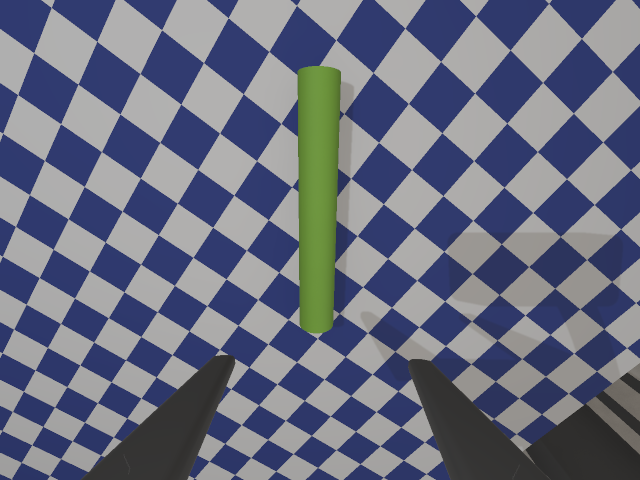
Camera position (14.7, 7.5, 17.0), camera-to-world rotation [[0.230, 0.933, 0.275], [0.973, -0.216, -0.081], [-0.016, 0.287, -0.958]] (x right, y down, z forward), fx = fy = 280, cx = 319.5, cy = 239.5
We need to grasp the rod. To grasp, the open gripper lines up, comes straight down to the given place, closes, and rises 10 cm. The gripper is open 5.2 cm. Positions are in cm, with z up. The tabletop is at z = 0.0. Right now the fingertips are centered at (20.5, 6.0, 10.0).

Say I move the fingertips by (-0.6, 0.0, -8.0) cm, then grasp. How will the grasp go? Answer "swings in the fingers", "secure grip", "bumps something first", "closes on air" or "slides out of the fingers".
slides out of the fingers

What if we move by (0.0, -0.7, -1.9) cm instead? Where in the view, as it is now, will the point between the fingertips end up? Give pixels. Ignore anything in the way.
(302, 330)

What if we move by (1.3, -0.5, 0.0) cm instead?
(316, 398)

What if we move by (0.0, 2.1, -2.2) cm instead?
(378, 310)

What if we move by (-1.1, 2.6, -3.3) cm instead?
(379, 269)

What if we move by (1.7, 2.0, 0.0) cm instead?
(397, 394)

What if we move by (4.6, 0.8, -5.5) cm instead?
(357, 358)
